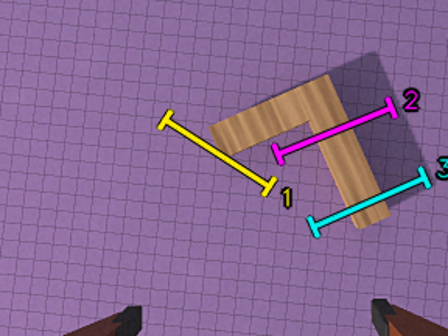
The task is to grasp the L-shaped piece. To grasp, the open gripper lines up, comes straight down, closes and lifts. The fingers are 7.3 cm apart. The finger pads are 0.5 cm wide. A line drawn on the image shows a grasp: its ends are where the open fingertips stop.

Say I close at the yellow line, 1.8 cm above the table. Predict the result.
It slips out as the fingers close.
